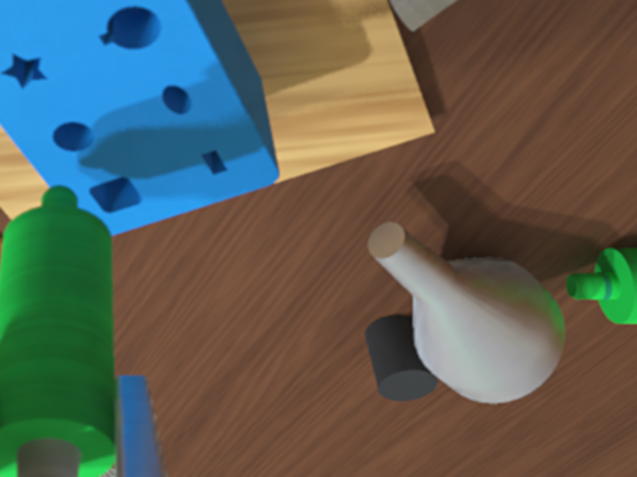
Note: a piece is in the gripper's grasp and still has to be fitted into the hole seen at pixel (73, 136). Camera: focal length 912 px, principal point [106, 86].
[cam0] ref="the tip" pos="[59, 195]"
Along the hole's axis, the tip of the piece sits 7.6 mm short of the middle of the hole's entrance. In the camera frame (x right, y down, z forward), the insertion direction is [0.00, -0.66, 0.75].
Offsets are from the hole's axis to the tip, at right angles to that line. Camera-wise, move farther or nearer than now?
Nearer

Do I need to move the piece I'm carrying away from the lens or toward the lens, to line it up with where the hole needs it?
I need to move it toward the lens.

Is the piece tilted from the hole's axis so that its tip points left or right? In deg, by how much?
0°

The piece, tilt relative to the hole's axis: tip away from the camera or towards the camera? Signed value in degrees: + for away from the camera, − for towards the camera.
1
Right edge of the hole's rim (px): [94, 137]
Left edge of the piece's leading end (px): [44, 195]
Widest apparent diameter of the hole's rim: 42 px
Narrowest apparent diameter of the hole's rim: 30 px
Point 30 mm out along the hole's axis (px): [68, 264]
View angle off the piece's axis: 47°
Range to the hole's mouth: 17.3 cm
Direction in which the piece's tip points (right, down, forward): [-0.01, -0.64, 0.77]
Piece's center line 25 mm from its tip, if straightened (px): [54, 306]
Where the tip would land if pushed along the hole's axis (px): [61, 166]
